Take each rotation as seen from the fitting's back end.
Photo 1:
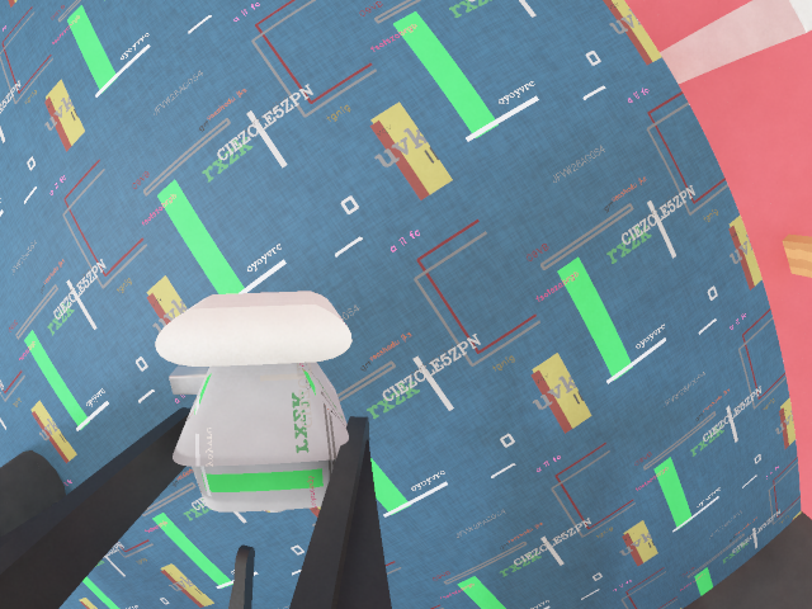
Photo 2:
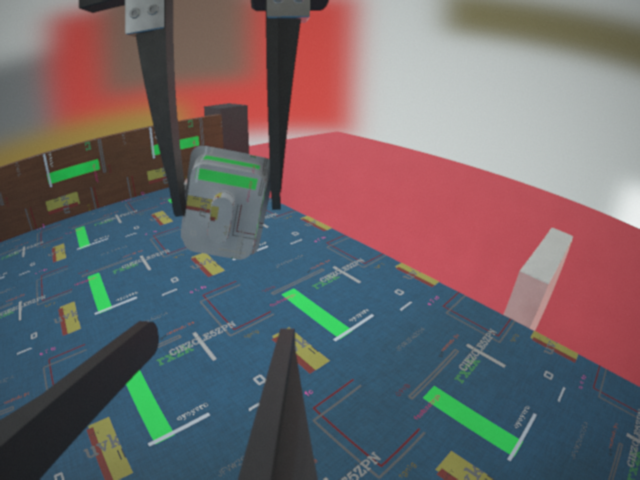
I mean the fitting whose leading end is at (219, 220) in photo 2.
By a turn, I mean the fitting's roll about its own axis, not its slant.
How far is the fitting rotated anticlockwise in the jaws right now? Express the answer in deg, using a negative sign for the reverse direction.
15
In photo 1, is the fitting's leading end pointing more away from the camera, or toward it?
Away
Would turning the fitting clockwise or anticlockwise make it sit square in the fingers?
Clockwise
